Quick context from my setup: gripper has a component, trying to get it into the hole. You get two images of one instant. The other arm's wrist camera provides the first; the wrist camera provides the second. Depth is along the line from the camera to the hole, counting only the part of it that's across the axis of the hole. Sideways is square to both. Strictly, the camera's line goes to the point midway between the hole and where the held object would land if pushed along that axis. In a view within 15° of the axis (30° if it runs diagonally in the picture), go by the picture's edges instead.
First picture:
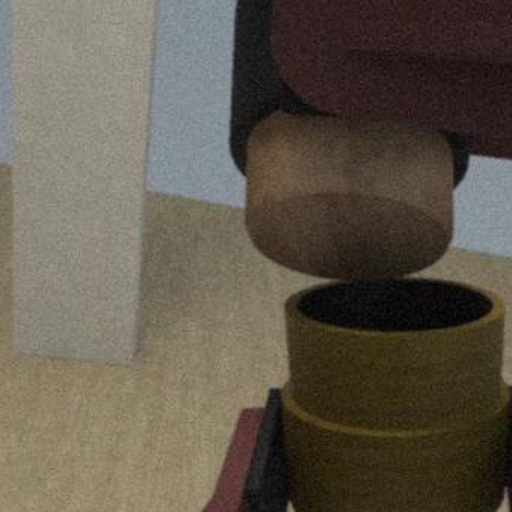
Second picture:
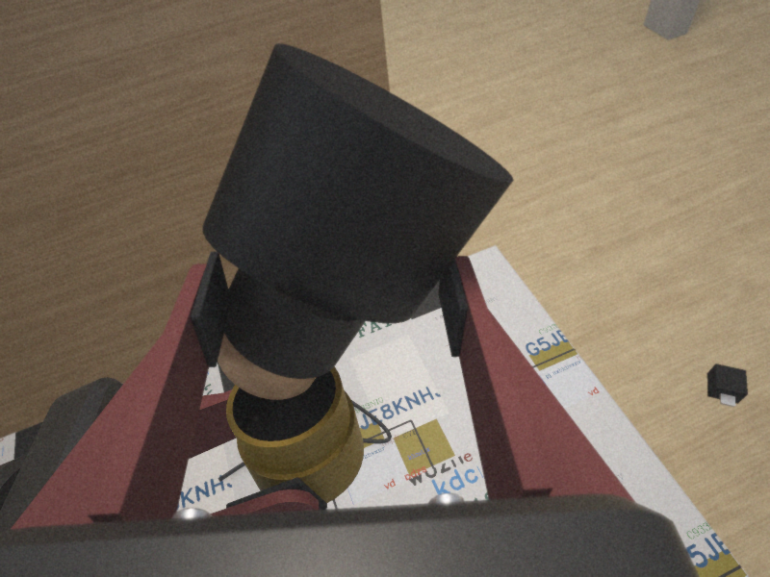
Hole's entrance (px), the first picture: (395, 302)
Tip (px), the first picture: (351, 242)
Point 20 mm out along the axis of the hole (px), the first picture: (394, 166)
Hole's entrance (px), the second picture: (284, 395)
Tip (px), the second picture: (265, 358)
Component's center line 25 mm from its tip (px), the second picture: (301, 297)
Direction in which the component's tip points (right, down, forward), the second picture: [-0.49, 0.72, 0.49]
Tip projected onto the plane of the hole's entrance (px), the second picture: (274, 380)
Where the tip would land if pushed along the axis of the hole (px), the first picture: (353, 307)
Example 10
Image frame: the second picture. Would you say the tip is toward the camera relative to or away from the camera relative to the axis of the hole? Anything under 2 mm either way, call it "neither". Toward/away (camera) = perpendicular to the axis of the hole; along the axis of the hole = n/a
Away
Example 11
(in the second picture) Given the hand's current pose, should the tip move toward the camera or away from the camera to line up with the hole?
Toward
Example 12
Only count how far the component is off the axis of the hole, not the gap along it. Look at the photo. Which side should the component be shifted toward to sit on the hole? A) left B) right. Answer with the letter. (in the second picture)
B
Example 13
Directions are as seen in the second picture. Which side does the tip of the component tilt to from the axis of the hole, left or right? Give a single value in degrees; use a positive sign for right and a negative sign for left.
-35
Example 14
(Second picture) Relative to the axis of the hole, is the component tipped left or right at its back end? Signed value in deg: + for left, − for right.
-35
